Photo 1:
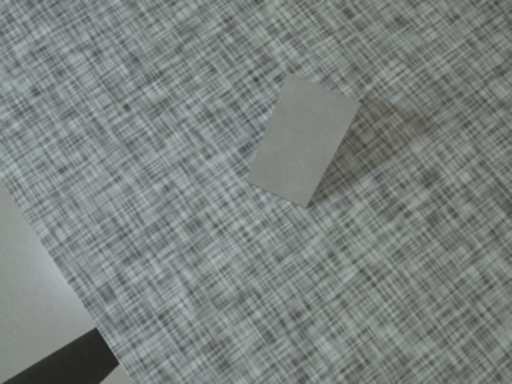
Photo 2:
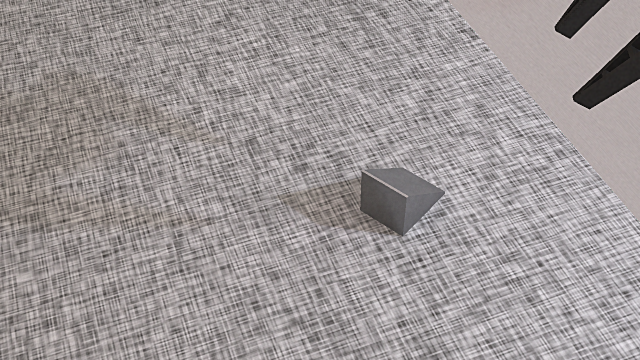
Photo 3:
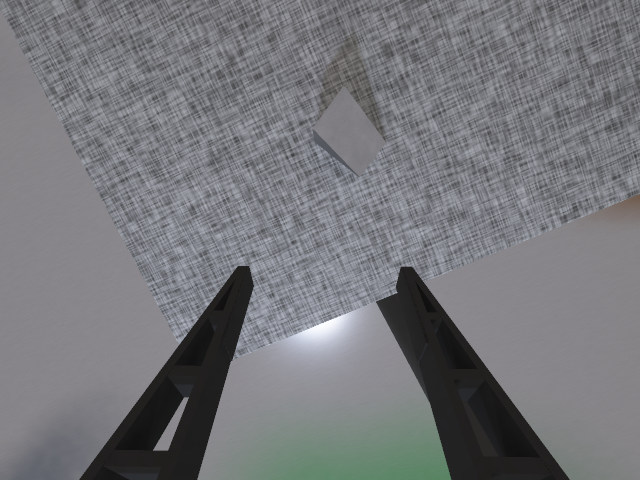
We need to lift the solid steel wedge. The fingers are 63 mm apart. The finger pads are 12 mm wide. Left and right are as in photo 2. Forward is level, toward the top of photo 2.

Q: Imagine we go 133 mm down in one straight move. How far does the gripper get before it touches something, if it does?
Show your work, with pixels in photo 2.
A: Path of the gripper's tip: (571, 66) to (530, 206)
Height above the table: 160 mm to 27 mm
Nothing is in the way.
Answer: All the way
